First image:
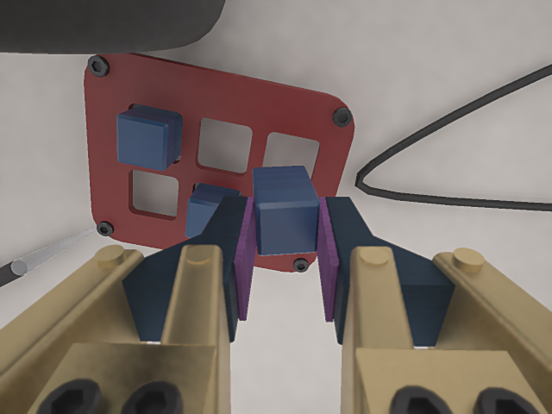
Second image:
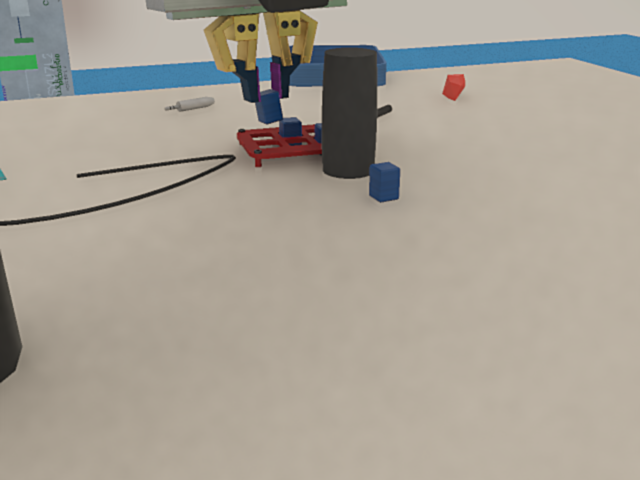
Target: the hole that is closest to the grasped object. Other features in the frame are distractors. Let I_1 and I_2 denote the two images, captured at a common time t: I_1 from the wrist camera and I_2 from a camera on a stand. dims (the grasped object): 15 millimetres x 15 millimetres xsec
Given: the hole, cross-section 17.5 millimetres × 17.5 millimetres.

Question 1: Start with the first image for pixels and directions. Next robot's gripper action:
Swing the grasped object's tail end 8° left and 4° towards the camera, pivoting on its leading end. Twist it 11° clockwise, as seen from its tail end. Shift the grasped object 3 mm right and 3 mm towards the camera. Then guide it straight in.

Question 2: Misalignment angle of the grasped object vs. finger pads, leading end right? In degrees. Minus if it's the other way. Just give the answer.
-8
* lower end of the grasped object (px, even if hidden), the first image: [278, 188]
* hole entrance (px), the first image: [289, 161]
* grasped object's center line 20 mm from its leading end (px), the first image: [287, 226]
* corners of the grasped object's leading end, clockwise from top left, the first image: [255, 169], [301, 167], [299, 206], [256, 209]
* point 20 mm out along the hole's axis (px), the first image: [289, 184]
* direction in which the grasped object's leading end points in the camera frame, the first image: [-0.10, -0.50, 0.86]
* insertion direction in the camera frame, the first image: [0.04, -0.44, 0.90]
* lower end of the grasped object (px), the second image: [271, 121]
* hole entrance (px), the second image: [269, 144]
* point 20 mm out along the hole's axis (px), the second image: [268, 118]
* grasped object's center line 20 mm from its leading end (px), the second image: [266, 94]
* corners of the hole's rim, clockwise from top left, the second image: [255, 142], [277, 140], [283, 146], [260, 148]
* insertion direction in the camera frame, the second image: [0.00, 0.91, 0.41]
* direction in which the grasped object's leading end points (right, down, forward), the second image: [0.16, 0.90, 0.41]
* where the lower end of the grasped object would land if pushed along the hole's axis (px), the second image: [271, 142]
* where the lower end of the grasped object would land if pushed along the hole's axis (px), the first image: [280, 169]

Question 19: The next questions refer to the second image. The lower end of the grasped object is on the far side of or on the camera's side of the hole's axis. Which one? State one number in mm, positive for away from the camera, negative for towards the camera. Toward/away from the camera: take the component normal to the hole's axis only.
+4

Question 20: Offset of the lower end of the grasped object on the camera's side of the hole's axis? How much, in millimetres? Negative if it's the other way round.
-4
